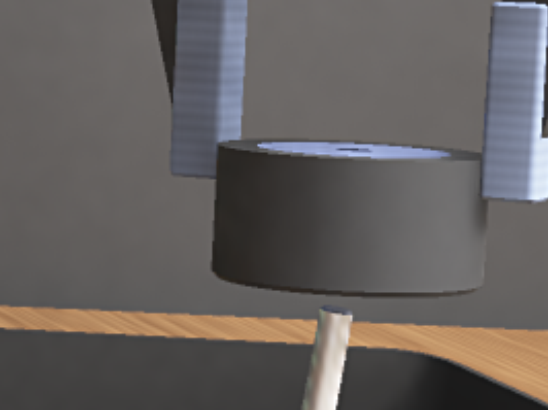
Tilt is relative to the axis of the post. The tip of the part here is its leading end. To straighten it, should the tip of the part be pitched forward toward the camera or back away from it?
The tip should be pitched back away from the camera.
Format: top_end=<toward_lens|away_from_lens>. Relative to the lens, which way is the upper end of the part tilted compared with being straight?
top_end=away_from_lens
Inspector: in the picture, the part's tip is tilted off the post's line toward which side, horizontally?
Right
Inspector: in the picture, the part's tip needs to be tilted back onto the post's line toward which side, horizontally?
Left
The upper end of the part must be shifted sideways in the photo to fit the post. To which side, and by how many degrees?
Right, 7°
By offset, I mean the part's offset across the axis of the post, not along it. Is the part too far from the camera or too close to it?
Too close to the camera, by 3.1 mm.
